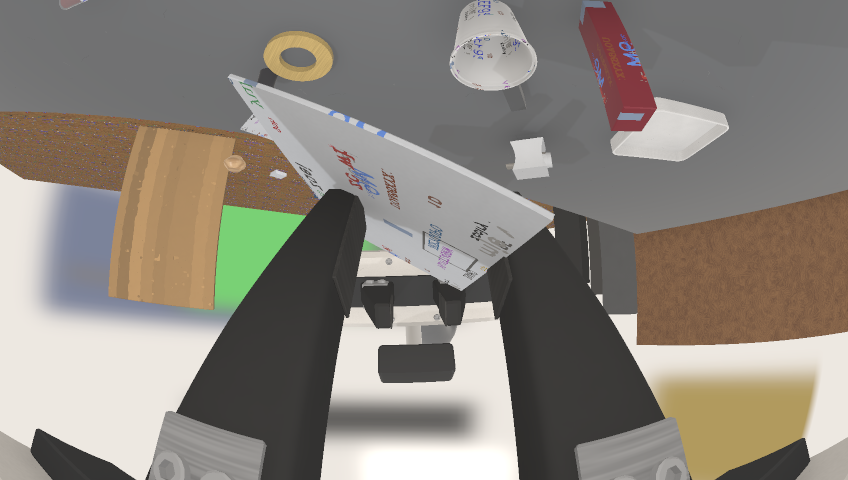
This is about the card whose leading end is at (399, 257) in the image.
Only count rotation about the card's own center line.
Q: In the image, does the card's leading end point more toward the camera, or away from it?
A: away
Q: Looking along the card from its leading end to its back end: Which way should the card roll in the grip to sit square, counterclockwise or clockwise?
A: clockwise
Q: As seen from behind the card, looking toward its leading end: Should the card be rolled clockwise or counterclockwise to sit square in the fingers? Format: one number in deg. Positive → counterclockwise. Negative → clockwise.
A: 28
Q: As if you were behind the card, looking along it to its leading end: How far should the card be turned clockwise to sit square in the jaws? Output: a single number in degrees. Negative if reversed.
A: -28
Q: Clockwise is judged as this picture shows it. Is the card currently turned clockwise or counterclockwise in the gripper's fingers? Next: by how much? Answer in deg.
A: 28° clockwise
